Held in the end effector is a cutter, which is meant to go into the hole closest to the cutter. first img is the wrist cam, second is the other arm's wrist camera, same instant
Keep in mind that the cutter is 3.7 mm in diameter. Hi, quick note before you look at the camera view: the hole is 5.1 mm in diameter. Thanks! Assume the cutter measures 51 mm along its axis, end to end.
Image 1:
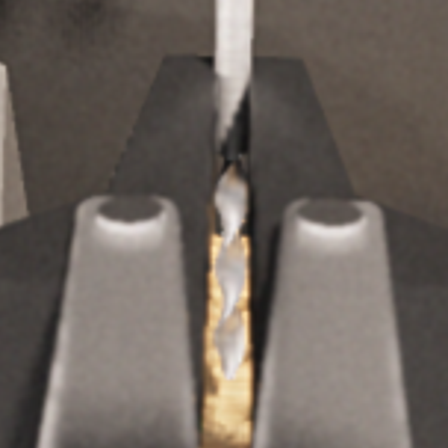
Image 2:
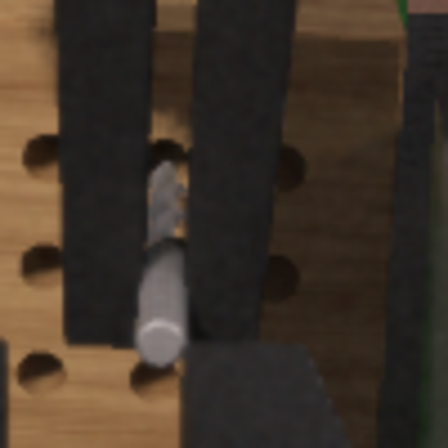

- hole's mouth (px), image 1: (232, 411)
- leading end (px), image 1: (228, 369)
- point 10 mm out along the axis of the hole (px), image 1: (233, 335)
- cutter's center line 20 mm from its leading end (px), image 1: (230, 217)
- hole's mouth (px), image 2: (164, 163)
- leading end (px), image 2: (168, 180)
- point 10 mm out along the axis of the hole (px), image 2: (162, 195)
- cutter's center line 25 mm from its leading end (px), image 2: (165, 251)
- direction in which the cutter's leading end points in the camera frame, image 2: [0.03, -0.21, 0.98]
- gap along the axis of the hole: 5.8 mm
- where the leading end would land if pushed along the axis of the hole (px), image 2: (169, 161)
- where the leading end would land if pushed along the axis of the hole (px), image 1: (227, 412)
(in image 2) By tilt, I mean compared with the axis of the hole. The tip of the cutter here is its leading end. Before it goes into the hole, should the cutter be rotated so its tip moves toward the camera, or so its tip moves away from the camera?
It should be rotated so its tip moves toward the camera.
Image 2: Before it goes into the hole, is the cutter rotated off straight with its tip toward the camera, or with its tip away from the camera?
It's rotated with its tip away from the camera.
